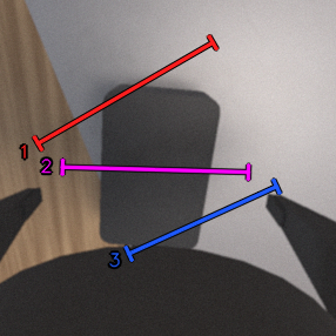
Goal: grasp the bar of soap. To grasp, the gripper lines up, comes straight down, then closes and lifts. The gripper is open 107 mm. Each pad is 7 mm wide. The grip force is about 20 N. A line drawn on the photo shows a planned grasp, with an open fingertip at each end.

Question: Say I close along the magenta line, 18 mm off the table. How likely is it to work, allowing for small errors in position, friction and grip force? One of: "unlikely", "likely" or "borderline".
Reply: likely
